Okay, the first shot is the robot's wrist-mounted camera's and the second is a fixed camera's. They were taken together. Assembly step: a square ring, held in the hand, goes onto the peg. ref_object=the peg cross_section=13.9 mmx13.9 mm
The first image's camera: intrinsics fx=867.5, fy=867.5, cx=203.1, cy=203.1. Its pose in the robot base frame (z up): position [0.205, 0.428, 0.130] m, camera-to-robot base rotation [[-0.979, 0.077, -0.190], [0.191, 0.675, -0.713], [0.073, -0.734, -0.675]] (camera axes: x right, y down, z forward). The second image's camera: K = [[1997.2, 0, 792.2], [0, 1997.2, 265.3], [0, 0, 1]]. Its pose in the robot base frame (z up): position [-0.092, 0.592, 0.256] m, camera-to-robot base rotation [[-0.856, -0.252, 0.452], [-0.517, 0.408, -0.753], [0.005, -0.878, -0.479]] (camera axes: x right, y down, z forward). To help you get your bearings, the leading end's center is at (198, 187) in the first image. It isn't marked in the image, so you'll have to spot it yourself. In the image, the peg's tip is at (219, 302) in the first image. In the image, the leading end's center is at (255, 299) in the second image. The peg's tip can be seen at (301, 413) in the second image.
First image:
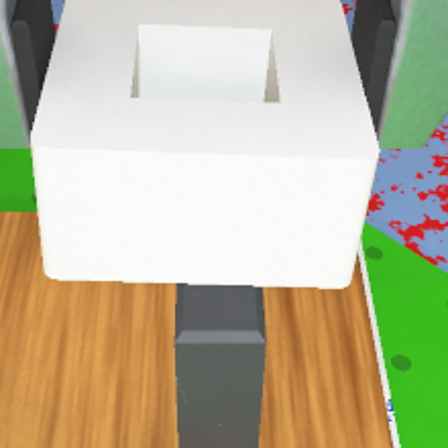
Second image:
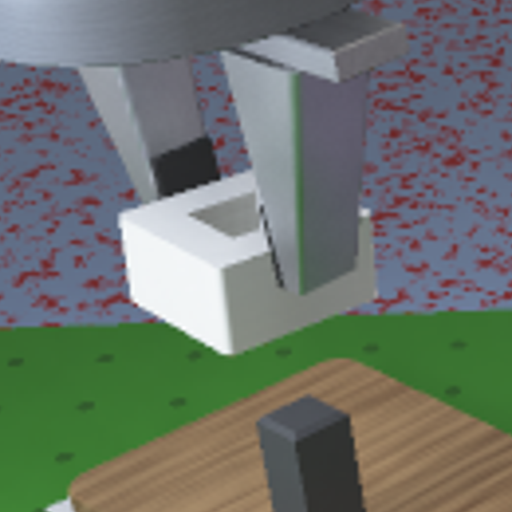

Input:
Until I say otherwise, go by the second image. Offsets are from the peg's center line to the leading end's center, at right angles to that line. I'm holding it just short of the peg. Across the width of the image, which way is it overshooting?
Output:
To the left.

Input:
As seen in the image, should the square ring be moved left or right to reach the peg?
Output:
Right

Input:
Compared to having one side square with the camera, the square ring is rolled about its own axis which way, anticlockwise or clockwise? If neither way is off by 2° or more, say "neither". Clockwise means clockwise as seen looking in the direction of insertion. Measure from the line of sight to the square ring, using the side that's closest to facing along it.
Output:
anticlockwise

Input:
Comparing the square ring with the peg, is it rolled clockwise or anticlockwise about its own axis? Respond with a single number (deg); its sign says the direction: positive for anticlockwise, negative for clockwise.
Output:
0
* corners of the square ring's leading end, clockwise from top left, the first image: (76, 105), (320, 114), (353, 290), (41, 280)
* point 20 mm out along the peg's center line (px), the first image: (221, 208)
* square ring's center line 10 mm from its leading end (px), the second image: (250, 254)
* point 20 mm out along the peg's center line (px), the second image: (286, 328)
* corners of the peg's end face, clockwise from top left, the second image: (263, 415), (308, 394), (340, 410), (295, 432)
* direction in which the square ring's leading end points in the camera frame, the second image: [-0.01, 0.90, 0.44]
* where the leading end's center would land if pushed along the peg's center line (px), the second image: (276, 416)
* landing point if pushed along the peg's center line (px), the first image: (199, 322)

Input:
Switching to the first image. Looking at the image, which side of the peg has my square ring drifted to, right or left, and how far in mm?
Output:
Left, 3.1 mm
